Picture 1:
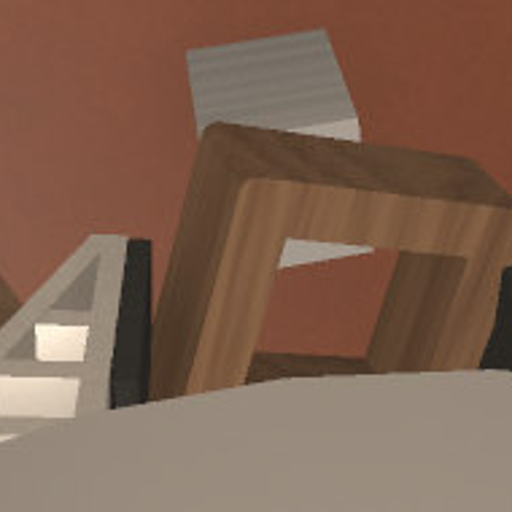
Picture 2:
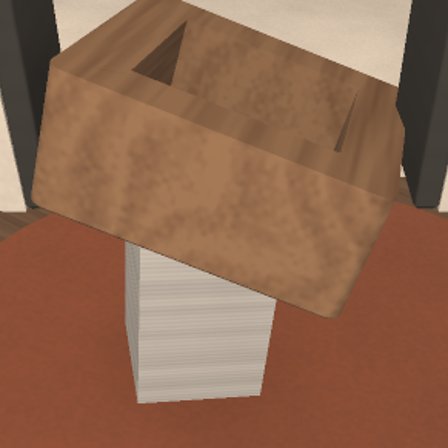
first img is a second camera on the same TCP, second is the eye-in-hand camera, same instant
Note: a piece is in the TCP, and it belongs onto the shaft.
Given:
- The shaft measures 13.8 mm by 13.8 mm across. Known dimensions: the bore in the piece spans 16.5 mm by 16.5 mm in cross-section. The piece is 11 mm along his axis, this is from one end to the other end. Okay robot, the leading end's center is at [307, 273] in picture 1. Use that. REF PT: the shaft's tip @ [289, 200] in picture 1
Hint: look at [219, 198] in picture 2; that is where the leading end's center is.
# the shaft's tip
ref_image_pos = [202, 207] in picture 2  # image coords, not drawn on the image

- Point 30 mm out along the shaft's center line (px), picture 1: [342, 408]
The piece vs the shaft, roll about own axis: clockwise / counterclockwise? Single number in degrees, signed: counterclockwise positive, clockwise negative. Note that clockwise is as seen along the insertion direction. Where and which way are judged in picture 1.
-24.1
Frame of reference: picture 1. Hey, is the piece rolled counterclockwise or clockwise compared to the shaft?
Clockwise
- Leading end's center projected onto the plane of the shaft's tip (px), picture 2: [215, 237]
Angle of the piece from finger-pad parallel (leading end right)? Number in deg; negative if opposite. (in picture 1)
-17.0
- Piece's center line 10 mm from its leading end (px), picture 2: [253, 91]
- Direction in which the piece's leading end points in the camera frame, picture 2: [-0.29, 0.70, 0.65]
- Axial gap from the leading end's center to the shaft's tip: 4.2 mm
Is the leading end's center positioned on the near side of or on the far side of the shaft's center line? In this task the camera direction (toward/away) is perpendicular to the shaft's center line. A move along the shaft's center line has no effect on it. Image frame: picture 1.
Far side
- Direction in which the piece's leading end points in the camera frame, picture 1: [-0.37, -0.49, 0.79]
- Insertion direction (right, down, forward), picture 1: [-0.18, -0.55, 0.82]
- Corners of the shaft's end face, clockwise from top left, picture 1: [199, 144], [358, 118], [373, 251], [225, 277]
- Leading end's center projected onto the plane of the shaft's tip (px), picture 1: [301, 248]
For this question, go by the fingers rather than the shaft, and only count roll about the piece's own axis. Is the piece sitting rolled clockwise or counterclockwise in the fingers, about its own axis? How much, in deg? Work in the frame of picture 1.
Clockwise, 12.5°
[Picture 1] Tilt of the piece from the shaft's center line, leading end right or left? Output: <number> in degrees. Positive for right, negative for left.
-11.8
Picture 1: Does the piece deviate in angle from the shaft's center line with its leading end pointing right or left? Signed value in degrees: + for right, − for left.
-11.8
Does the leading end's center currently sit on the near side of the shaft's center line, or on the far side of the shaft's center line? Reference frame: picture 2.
Near side
